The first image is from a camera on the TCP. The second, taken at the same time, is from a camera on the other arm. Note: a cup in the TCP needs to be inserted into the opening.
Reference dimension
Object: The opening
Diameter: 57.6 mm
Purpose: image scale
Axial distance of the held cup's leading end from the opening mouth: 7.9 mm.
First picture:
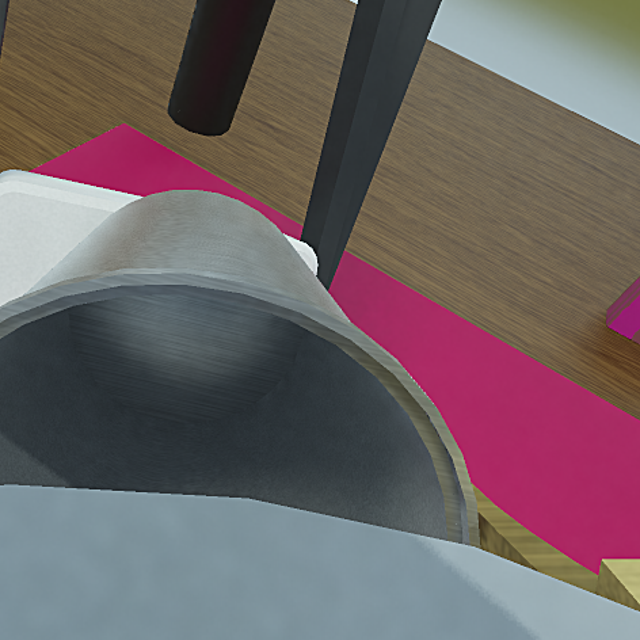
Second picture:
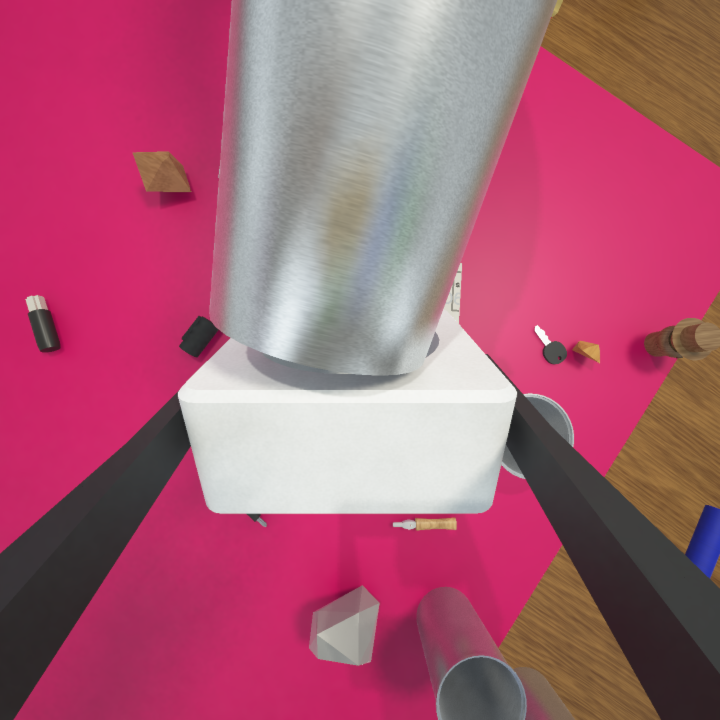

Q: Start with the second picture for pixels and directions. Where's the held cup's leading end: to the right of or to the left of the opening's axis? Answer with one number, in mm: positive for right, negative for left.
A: -7.3

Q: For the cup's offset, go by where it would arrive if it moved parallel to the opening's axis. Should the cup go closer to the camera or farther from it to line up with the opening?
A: Farther

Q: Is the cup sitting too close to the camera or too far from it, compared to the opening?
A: Too close

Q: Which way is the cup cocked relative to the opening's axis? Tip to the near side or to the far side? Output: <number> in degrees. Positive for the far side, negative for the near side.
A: -4

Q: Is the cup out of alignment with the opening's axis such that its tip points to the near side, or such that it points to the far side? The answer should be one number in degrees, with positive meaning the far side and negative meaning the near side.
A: -4

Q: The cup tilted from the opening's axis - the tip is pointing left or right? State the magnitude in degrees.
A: Left, 15°

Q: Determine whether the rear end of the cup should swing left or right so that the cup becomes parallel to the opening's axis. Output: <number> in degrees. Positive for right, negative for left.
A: -15
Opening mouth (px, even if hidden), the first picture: [137, 376]
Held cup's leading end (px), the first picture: [187, 313]
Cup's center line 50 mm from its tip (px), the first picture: [178, 413]
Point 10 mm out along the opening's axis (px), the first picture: [145, 392]
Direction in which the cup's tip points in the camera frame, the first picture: [0.01, -0.31, 0.95]
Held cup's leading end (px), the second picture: [323, 330]
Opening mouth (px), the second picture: [348, 334]
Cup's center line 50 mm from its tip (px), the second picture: [372, 109]
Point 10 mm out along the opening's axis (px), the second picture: [347, 303]
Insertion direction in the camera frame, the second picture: [0.00, 0.91, 0.41]
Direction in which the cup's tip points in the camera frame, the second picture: [-0.25, 0.92, 0.32]
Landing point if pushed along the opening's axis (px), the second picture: [324, 357]
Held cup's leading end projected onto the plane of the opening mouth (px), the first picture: [179, 304]

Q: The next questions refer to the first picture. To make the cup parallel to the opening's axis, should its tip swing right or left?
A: Left
